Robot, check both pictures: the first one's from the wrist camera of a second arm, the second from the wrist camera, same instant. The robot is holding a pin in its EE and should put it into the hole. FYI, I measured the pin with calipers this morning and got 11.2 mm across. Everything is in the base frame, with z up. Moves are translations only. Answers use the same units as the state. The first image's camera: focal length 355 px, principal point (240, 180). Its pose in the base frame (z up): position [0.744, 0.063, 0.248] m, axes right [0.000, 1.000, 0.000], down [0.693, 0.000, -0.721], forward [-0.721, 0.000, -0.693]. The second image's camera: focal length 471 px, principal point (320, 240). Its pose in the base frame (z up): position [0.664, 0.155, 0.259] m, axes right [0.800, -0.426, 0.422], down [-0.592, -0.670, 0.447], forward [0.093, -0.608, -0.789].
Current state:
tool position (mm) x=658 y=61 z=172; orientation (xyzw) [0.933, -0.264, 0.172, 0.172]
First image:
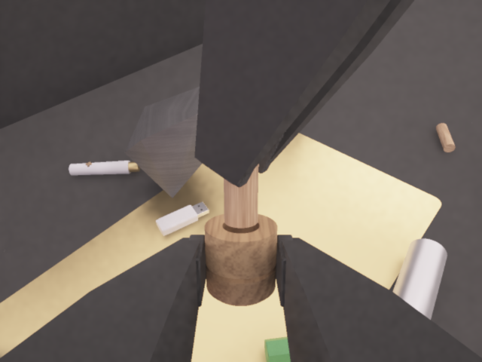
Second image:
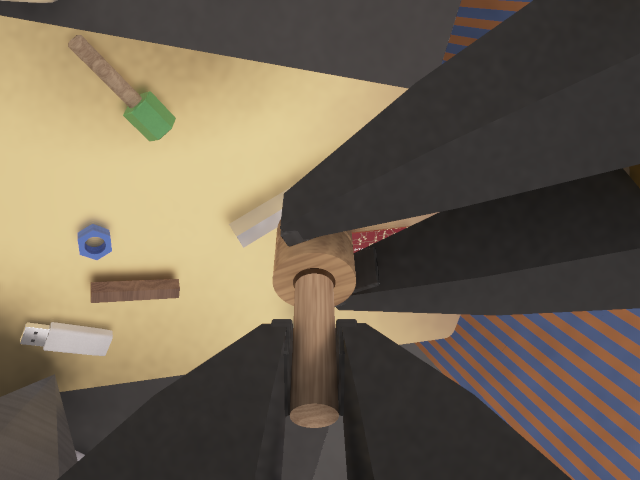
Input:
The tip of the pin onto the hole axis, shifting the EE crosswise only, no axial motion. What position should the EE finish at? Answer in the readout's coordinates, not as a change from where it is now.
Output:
x=658 y=61 z=172
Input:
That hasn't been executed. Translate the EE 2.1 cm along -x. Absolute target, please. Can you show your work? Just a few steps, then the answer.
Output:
Now at x=658 y=61 z=172
Move by x=-21 y=0 z=0
x: 658 - 21 = 637
y: 61 + 0 = 61
z: 172 + 0 = 172
=> x=637 y=61 z=172
